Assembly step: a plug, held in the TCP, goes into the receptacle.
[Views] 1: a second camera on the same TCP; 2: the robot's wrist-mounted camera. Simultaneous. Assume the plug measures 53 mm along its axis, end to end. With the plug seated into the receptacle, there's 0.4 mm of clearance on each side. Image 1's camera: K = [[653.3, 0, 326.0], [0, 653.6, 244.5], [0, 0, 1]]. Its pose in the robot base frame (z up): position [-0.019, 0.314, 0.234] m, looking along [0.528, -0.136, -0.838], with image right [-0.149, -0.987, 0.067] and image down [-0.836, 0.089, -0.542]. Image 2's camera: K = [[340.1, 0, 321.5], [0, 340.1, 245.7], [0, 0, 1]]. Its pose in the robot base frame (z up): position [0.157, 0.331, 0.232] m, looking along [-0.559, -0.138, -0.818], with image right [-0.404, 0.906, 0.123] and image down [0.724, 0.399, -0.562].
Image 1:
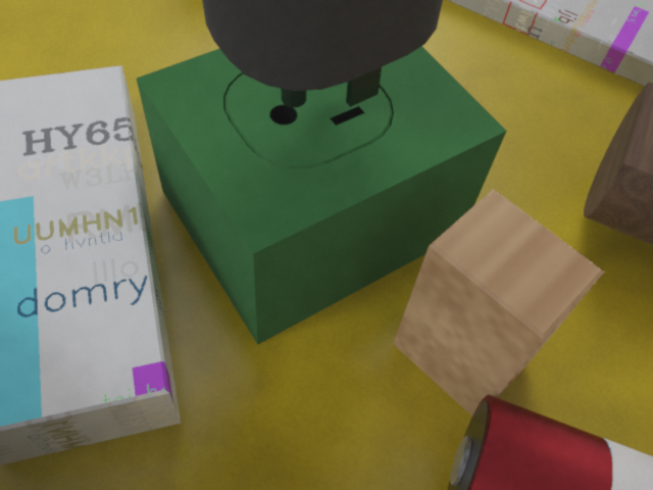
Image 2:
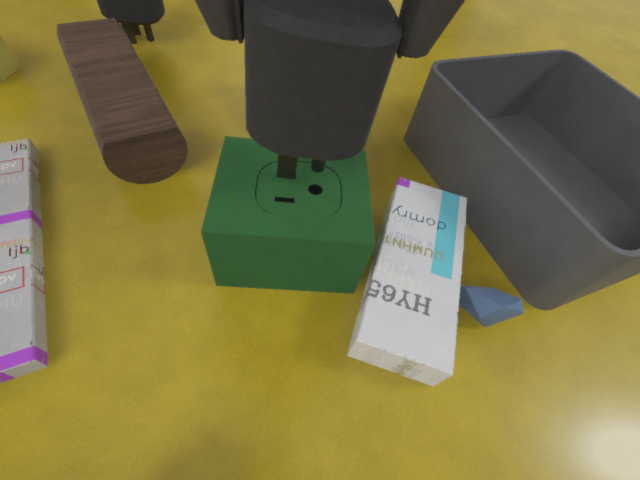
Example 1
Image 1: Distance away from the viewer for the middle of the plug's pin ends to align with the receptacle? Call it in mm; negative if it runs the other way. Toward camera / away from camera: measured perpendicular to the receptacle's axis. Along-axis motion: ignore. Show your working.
Image 1: tip at [320, 88], receptacle at [308, 104]
Image 2: tip at [301, 167], receptacle at [299, 188]
Let g be the gap along the axis, d the offset away from image 1's camera, and s the offset to the right in image 1
s ≈ 2.1 mm
In image 1 it looks 3.1 mm out along the axis: 0.71 g + 0.71 d - 0.01 s = 3.1
In image 2 it looks 7.5 mm out along the axis: 0.7 g - 0.6 d + 0.39 s = 7.5
Solving: g = 7.2 mm, d = -2.8 mm
=> 2.8
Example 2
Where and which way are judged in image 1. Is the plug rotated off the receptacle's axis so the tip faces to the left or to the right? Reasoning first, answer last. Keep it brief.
Tip at [320, 88]
10 mm back along its center line: [322, 47]
If it were straight, that would be at [324, 46]
The difference has a component of 1.8 px to the left
At about 5.68 px/mm, that's 1.8 / 5.68 = 0.3 mm
Its tail end leans asin(0.3 / 10) = 2° that way, so its tip points to the right
=> right
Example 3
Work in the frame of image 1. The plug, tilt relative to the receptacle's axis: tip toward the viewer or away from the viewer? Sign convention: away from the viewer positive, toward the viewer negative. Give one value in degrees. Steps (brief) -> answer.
Tip at [320, 88]
10 mm back along its center line: [322, 47]
If it were straight, that would be at [324, 46]
The difference has a component of 1.2 px toward the viewer
At about 3.83 px/mm, that's 1.2 / 3.83 = 0.3 mm
Its tail end leans asin(0.3 / 10) = 2° that way, so its tip points away from the viewer
=> 2
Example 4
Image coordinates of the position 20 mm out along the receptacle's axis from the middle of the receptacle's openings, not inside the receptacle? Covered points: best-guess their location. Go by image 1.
[313, 21]
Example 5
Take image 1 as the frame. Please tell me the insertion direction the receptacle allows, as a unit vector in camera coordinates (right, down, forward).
[-0.07, 0.54, 0.84]
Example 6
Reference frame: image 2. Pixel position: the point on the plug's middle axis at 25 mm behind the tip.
[310, 104]
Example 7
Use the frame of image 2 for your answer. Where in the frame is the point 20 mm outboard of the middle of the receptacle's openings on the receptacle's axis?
[303, 144]
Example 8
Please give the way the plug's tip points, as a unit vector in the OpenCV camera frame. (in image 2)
[-0.17, 0.57, 0.81]
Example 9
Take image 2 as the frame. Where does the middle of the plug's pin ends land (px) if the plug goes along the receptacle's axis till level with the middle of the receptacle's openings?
[299, 181]
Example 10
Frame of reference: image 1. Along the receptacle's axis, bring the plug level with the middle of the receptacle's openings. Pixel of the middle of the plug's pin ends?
[318, 115]
